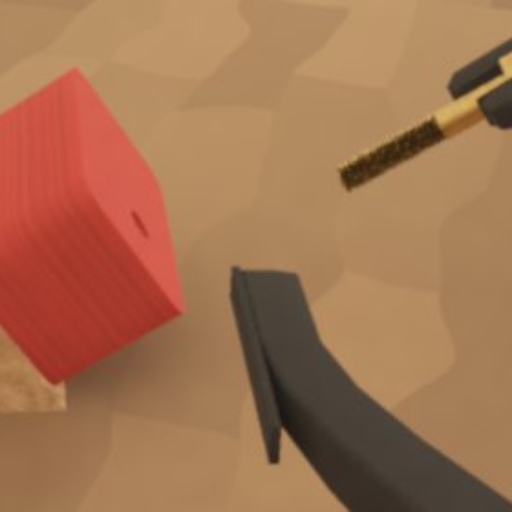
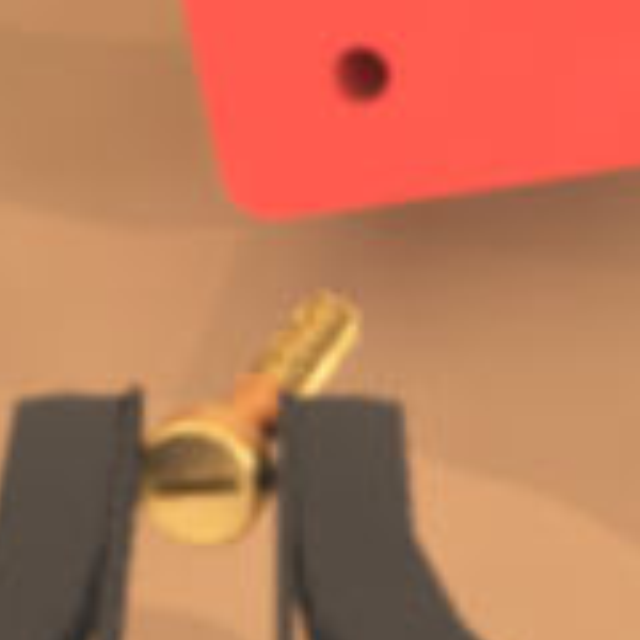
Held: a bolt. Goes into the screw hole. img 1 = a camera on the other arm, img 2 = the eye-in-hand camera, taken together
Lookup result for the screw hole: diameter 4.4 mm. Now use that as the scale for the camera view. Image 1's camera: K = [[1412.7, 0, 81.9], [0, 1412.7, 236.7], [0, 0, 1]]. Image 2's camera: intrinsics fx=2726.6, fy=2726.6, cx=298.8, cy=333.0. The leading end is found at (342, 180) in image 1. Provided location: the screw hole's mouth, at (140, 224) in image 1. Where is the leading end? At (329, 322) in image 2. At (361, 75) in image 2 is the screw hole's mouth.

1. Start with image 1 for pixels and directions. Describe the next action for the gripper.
Swing the bolt's back end 9° to the far side, pivoting on its leading end. Shift the bolt 8.4 mm toward the top of the picture and 3.5 mm to the near side. Then push it straight in.
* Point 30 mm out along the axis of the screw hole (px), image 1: (337, 108)
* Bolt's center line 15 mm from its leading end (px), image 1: (444, 124)
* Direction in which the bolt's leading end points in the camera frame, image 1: [-0.80, 0.46, 0.39]
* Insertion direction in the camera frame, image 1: [-0.83, 0.50, 0.24]
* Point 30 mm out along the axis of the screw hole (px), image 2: (307, 212)
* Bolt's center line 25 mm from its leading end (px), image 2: (210, 469)
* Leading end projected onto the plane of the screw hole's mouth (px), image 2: (372, 194)
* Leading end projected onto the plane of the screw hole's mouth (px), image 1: (176, 276)
